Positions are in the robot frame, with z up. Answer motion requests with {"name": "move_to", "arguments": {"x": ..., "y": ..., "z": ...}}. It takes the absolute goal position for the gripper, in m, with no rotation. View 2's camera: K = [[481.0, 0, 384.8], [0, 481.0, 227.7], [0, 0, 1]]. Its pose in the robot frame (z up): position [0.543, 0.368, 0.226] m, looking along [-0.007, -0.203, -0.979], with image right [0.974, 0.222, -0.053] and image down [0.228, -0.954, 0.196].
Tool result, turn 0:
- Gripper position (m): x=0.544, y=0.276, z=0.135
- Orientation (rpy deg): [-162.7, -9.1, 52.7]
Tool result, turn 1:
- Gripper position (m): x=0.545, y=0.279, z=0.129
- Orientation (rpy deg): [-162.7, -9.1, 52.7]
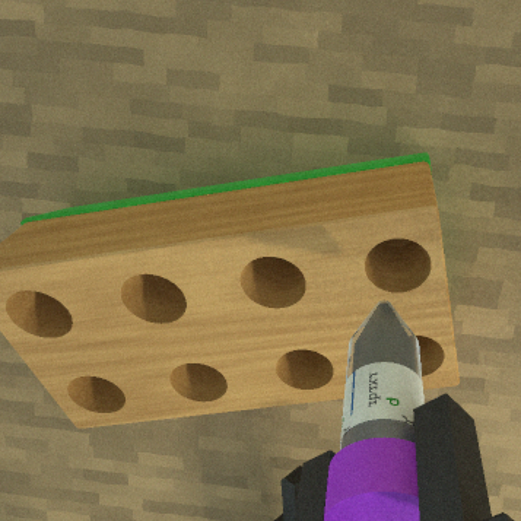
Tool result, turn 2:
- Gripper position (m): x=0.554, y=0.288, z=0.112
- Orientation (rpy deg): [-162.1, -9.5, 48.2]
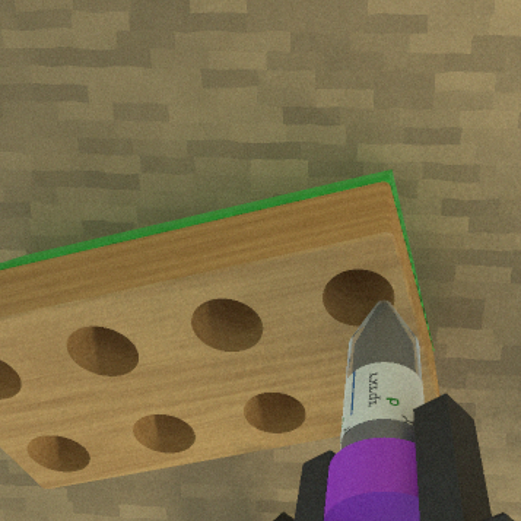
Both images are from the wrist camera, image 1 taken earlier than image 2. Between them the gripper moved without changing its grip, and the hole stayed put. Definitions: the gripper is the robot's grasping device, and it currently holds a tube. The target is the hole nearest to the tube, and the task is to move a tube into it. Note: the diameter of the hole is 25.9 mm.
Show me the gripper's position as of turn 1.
x=0.545, y=0.279, z=0.129
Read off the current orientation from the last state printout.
[-162.1, -9.5, 48.2]
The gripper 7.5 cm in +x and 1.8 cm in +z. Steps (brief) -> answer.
Now at x=0.554, y=0.288, z=0.112
Move by x=0.075, y=0.000, z=0.018
x: 0.554 + 0.075 = 0.629
y: 0.288 + 0.000 = 0.288
z: 0.112 + 0.018 = 0.130
So: {"name": "move_to", "arguments": {"x": 0.629, "y": 0.288, "z": 0.130}}
